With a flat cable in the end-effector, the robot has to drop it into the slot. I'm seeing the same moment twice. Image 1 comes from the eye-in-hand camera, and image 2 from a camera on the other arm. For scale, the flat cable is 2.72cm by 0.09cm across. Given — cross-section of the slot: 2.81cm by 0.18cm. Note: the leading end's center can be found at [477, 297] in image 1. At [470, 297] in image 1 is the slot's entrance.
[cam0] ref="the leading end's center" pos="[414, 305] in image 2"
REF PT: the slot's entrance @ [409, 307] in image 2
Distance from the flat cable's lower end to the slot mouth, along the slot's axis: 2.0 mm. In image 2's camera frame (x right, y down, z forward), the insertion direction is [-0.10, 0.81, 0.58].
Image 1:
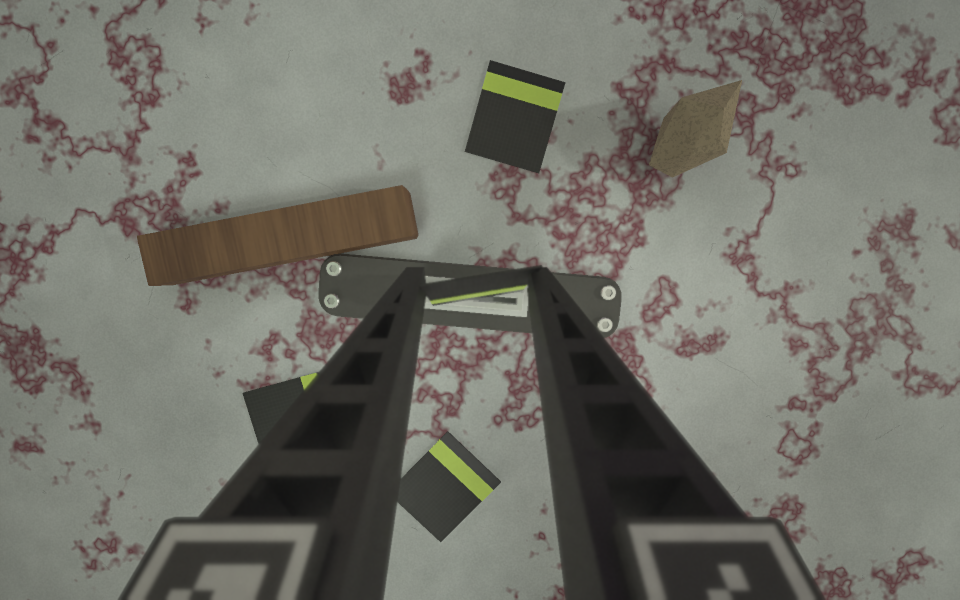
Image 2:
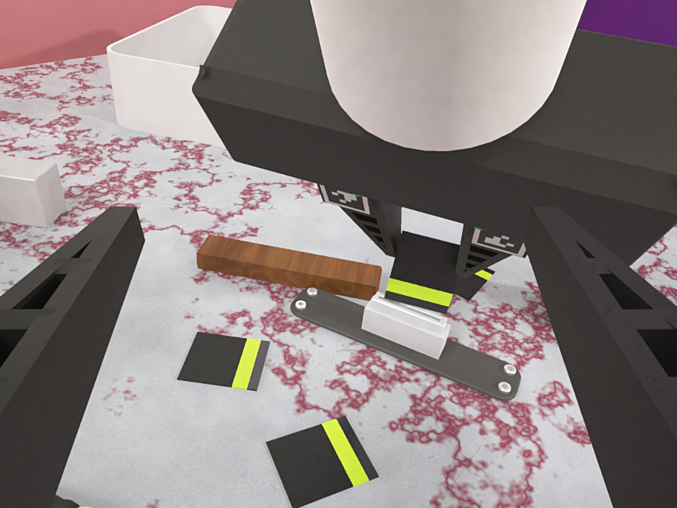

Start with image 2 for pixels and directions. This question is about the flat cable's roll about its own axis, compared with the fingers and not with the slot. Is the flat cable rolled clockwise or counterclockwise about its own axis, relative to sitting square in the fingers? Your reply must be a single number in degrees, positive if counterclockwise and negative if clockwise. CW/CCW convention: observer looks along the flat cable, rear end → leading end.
10
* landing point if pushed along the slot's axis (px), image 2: [414, 309]
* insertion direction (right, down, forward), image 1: [0.00, -0.06, 1.00]
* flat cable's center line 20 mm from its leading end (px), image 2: [427, 264]
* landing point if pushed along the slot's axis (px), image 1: [477, 296]
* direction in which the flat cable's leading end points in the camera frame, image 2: [-0.20, 0.88, 0.43]

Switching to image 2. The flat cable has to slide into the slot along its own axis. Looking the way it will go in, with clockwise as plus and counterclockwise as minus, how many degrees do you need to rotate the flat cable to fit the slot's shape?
+14°

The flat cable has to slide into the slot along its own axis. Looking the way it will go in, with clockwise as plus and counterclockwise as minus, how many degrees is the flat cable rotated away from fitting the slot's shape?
-14°

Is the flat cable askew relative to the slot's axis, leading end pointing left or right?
left

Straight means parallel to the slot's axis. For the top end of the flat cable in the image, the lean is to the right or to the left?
right
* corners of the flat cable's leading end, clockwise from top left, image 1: [433, 302], [520, 288], [520, 291], [434, 305]

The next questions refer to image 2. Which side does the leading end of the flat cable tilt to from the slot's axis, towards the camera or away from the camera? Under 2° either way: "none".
towards

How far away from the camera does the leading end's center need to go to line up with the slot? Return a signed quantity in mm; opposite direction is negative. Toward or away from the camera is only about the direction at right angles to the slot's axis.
0.1
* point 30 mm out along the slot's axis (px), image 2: [422, 251]
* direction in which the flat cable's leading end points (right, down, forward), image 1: [-0.03, 0.14, 0.99]
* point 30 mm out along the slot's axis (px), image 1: [467, 303]

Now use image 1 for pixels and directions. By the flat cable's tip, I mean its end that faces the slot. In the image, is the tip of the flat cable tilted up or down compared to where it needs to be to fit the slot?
down

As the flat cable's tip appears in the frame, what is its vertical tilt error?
Tip tilted down

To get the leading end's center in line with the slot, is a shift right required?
no

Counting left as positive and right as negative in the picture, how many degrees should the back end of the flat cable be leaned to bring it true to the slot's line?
2°

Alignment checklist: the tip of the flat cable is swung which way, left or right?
left
